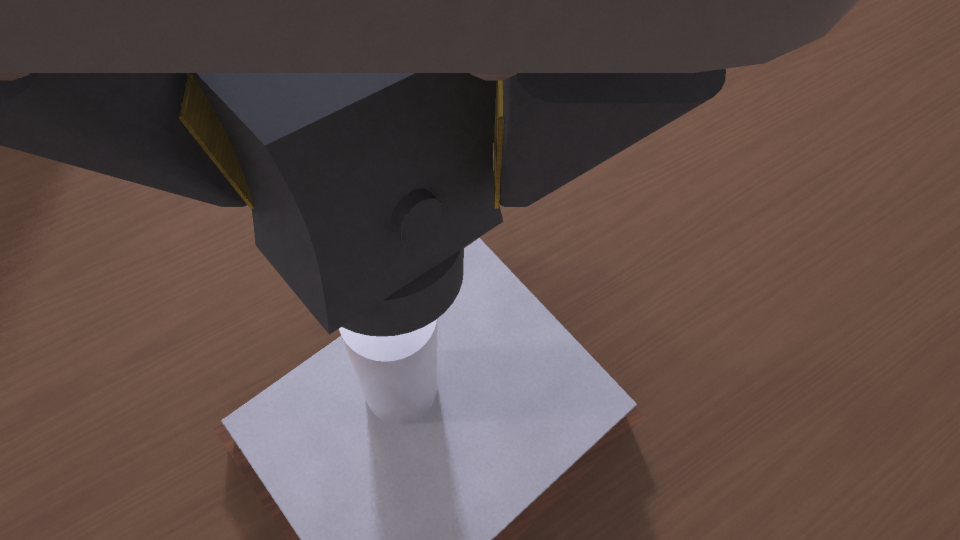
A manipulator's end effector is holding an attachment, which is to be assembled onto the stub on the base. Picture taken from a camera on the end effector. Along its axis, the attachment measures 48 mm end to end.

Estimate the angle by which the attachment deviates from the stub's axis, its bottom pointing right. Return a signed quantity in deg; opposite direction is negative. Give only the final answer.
0

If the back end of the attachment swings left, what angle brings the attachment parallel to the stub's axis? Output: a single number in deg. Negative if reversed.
0

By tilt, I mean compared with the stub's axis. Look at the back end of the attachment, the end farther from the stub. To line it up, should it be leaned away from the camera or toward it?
Toward it

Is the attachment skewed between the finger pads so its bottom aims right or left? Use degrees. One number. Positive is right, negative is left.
-1

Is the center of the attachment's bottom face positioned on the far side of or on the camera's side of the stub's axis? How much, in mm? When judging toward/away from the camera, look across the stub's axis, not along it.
camera's side, 1.6 mm
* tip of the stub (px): [387, 313]
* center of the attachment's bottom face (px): [388, 272]
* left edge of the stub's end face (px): [337, 322]
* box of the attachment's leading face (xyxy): [312, 215, 463, 337]
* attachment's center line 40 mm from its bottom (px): [358, 91]
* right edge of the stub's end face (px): [436, 305]
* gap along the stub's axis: 22.8 mm
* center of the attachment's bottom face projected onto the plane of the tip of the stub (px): [395, 319]
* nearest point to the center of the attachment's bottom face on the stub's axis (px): [379, 266]
